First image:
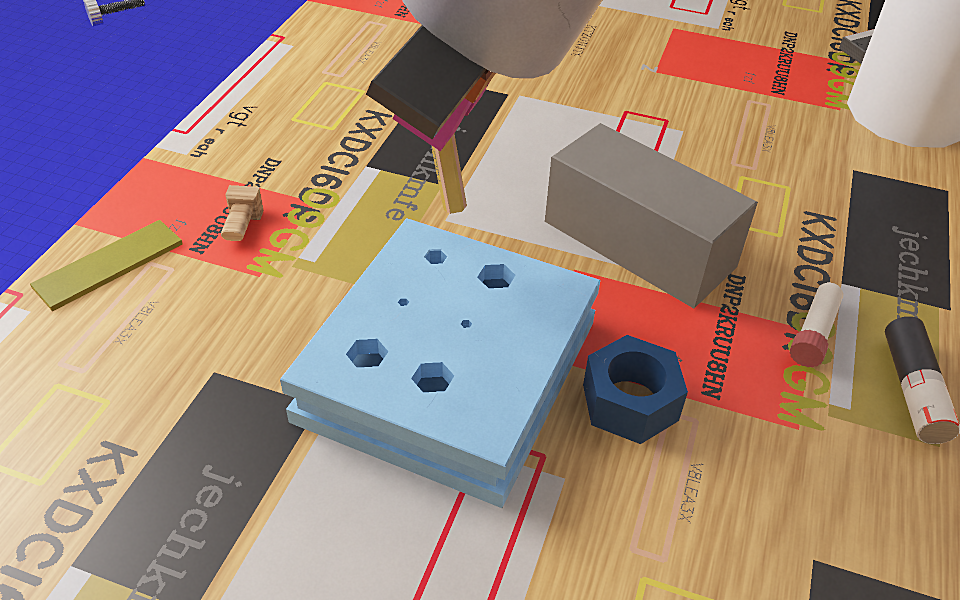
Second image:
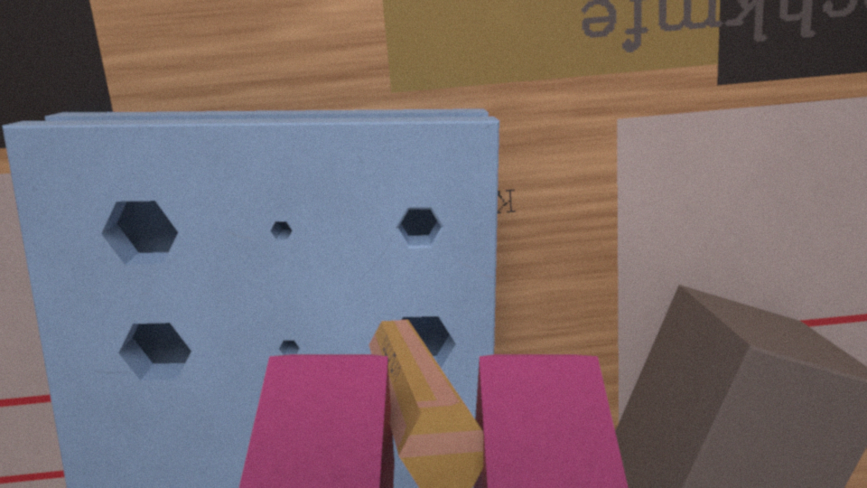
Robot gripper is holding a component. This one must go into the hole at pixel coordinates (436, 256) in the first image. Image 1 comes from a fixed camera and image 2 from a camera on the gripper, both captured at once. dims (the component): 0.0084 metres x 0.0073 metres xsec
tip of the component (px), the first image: x=455, y=207
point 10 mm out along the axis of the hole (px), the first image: x=436, y=236
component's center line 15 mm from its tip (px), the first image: x=448, y=170
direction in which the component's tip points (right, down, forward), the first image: [0.14, 0.81, 0.57]
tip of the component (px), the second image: x=395, y=343
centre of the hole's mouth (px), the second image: x=419, y=228
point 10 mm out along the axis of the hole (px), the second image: x=421, y=242
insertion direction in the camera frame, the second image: [-0.06, -0.28, 0.96]
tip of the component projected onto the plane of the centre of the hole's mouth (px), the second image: x=395, y=277
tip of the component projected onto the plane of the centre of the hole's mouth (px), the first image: x=454, y=272

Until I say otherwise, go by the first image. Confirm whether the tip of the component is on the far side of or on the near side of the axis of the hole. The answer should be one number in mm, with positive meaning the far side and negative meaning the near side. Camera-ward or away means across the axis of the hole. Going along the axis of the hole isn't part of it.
-9.0

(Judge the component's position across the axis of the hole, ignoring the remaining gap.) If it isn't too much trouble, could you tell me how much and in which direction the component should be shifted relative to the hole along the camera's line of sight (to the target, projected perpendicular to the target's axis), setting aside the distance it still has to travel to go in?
9.0 mm away from the camera

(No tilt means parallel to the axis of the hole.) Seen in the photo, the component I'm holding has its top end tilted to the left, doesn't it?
Yes

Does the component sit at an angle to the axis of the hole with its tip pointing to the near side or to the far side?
near side

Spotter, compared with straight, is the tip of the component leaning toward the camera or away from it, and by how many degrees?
Toward the camera, 10.6°

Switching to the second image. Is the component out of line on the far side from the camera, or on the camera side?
On the far side from the camera, 10.0 mm.
